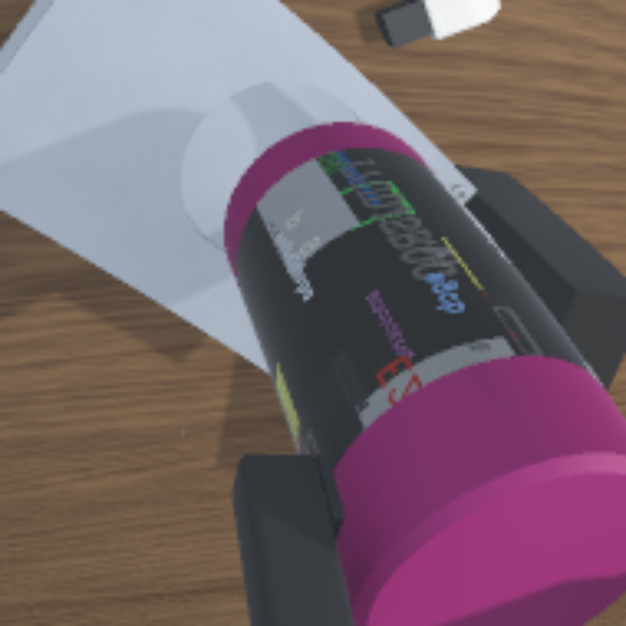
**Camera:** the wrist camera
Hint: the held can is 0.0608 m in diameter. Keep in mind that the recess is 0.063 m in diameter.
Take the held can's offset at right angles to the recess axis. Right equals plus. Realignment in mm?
-2.8 mm
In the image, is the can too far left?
No
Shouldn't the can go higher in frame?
No
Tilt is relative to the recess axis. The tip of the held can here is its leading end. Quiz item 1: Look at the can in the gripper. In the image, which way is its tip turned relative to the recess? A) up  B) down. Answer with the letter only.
A
